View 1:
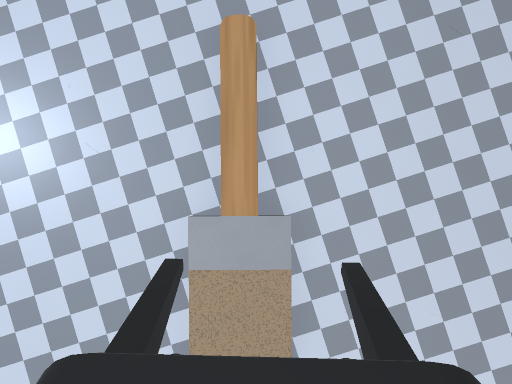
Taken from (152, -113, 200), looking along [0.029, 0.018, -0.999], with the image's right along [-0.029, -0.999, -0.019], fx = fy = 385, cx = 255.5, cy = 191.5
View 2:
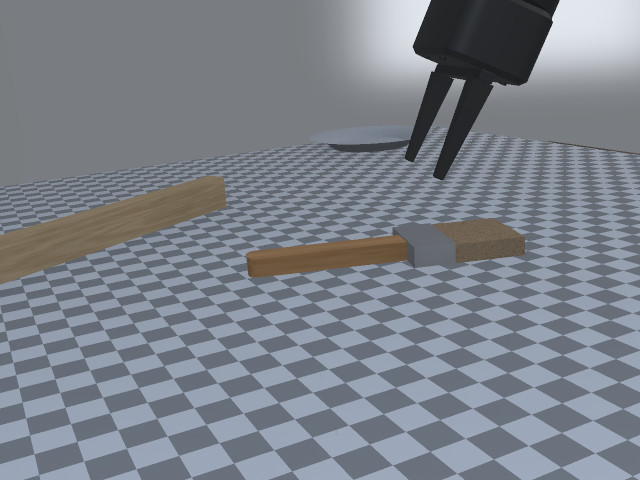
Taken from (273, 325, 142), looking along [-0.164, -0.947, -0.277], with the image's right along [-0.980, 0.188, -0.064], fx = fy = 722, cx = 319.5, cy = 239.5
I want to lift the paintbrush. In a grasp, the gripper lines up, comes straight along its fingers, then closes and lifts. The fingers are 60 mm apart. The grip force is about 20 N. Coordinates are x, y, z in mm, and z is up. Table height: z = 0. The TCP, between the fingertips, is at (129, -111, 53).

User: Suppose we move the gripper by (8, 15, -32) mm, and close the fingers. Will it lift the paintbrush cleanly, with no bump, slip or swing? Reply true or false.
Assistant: false
